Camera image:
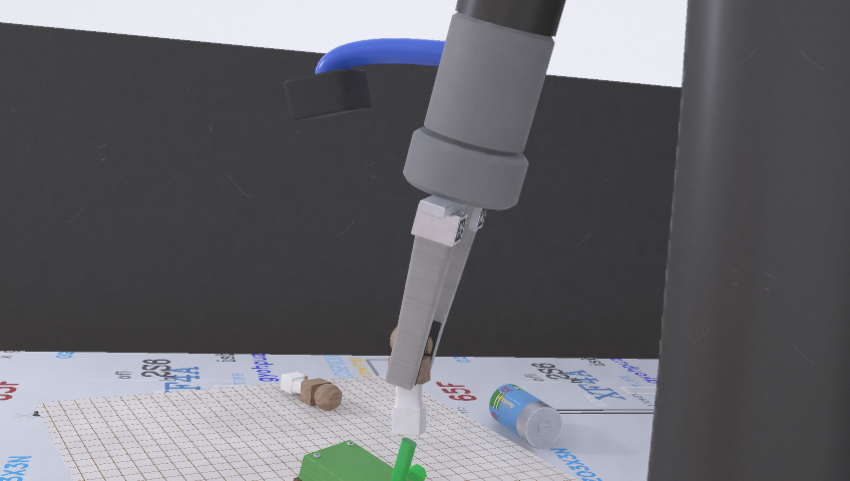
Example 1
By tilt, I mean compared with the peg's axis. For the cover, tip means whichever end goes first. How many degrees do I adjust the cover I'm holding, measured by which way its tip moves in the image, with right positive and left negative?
-15°
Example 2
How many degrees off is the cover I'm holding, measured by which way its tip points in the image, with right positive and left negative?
15°
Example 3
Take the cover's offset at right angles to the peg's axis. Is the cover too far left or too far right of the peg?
left
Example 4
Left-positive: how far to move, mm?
-1.8 mm
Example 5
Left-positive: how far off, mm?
1.8 mm
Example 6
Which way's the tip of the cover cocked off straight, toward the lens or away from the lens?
Toward
